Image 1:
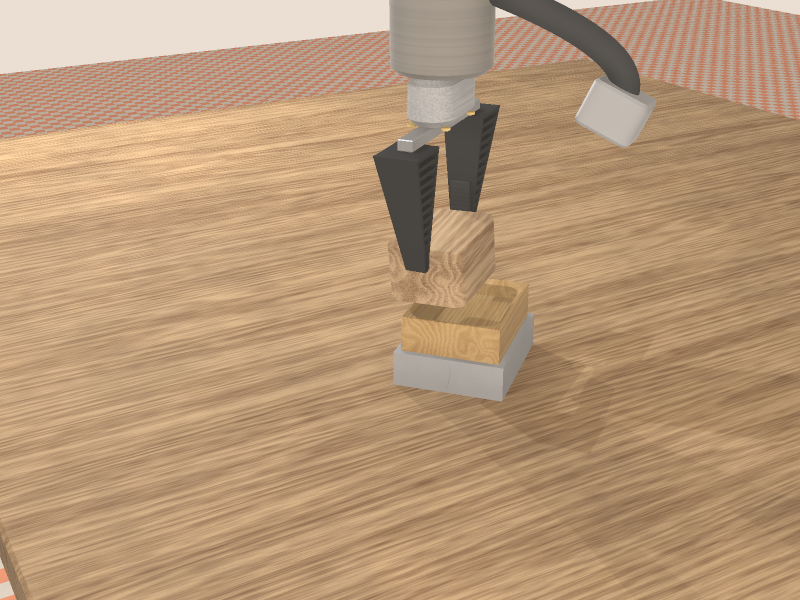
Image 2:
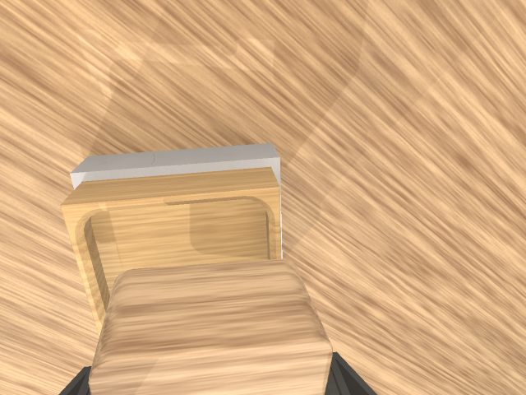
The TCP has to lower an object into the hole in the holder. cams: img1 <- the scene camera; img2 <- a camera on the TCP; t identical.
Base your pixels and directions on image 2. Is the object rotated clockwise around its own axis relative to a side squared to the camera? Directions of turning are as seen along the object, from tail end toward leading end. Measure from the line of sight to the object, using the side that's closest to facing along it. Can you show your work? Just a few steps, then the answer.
Across its leading end, its midline runs from (120, 326) to (292, 310)
Square to the camera, that would run from (121, 330) to (293, 306)
So it's rolled about 3° clockwise
Answer: Yes
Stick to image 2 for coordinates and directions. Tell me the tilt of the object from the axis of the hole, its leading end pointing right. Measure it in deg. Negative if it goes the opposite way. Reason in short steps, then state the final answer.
Leading end at (210, 317)
20 mm back along its center line: (215, 371)
If it were straight, that would be at (209, 369)
The difference has a component of 5.8 px right
At about 3.71 px/mm, that's 5.8 / 3.71 = 1.6 mm
Its tail end leans asin(1.6 / 20) = 5° that way, so its leading end points left
Answer: -5
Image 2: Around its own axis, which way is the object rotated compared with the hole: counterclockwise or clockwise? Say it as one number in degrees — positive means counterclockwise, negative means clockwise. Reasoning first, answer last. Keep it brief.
Across its leading end, its midline runs from (120, 326) to (292, 310)
Matched to the hole, that would run from (121, 332) to (293, 304)
So it's rolled about 5° clockwise
Answer: -5
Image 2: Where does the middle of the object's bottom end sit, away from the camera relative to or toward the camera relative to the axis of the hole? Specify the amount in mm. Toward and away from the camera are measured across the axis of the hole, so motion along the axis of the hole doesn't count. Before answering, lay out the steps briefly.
Image 2: leading end at (210, 317), hole at (184, 271)
Image 1: leading end at (444, 282), hole at (466, 299)
Let g be the gap along the axis, d the offset away from image 2's camera, and s the offset to the right in image 2
s ≈ 9.6 mm
In image 2 it looks 13.9 mm out along the axis: 0.58 g + 0.82 d - 0.05 s = 13.9
In image 1 it looks 9.1 mm out along the axis: 0.91 g + 0.17 d - 0.37 s = 9.1
Solving: g = 12.2 mm, d = 8.9 mm
Answer: Away, 8.9 mm
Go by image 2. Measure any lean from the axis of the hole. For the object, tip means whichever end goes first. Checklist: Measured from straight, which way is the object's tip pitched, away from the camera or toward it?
The tip is pitched 2° toward the camera.
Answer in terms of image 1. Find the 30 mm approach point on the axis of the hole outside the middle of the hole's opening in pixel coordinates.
(467, 249)
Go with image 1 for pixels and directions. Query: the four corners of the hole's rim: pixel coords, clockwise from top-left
(442, 275), (520, 284), (494, 326), (409, 315)
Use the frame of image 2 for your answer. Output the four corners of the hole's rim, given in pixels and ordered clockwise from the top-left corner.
(75, 216), (268, 199), (272, 315), (109, 334)
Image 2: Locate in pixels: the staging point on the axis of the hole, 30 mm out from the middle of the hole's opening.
(175, 337)
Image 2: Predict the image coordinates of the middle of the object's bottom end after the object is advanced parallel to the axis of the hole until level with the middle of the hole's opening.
(210, 293)
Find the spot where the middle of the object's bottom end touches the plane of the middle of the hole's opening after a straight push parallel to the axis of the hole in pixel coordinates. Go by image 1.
(444, 302)
